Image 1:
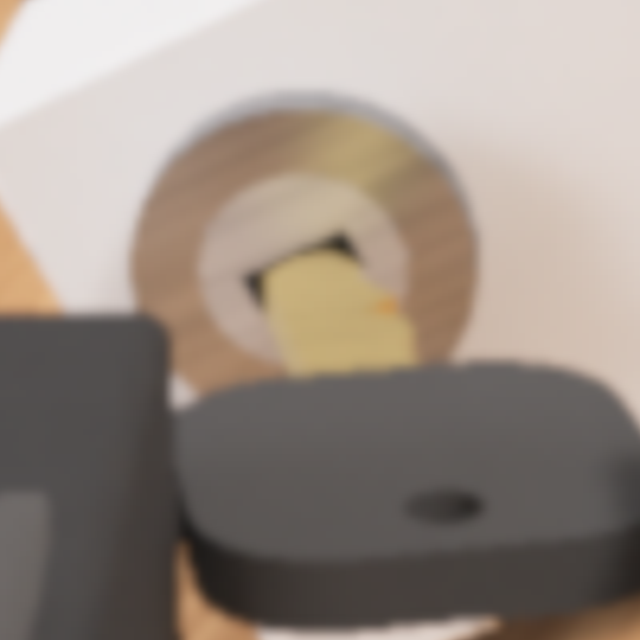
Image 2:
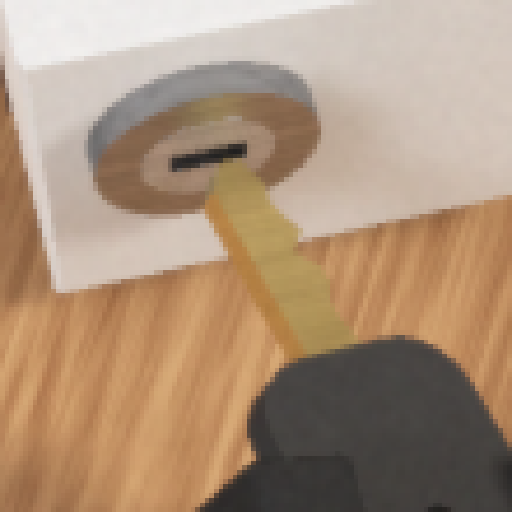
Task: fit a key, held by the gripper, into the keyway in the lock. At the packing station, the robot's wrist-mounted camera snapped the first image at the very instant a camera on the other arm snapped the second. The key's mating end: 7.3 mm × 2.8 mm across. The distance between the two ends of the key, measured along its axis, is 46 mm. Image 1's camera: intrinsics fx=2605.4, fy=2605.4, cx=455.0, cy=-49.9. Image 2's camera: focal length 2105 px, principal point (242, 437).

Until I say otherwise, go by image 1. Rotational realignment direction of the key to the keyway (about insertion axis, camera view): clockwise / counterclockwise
counterclockwise
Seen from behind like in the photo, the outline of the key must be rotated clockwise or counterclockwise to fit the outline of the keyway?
counterclockwise
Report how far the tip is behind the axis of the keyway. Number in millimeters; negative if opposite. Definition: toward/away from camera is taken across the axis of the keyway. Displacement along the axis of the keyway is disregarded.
-1
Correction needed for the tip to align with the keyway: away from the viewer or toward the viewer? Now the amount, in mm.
away, 1 mm
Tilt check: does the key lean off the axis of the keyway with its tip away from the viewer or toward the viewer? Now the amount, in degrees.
away, 7 degrees
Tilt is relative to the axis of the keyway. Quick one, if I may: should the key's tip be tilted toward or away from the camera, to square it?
Toward
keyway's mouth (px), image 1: (303, 272)
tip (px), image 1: (317, 274)
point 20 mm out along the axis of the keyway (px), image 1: (278, 416)
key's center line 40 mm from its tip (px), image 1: (439, 532)
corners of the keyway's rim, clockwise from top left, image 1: (239, 277), (344, 227), (367, 267), (262, 316)
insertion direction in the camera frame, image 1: [0.01, -0.29, 0.96]
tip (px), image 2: (224, 169)
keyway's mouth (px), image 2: (208, 157)
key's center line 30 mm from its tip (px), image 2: (373, 430)
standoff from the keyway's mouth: 2 mm
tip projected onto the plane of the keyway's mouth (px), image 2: (219, 154)
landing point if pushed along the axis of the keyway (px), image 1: (318, 263)
